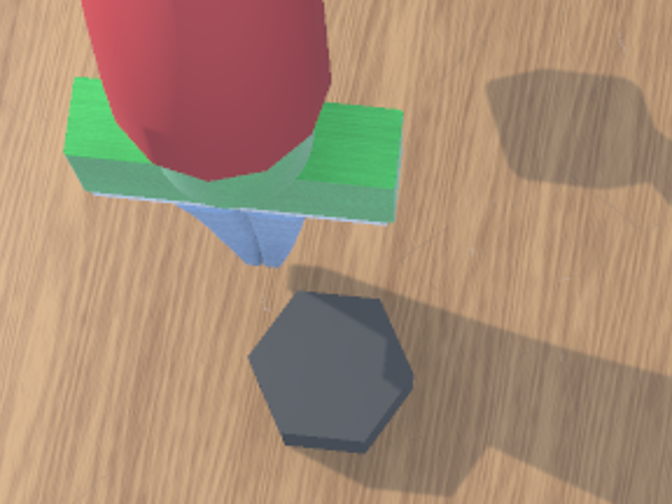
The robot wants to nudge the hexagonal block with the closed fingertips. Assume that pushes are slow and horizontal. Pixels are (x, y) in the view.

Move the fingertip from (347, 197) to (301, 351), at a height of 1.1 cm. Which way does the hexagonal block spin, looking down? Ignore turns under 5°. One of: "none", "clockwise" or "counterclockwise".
counterclockwise
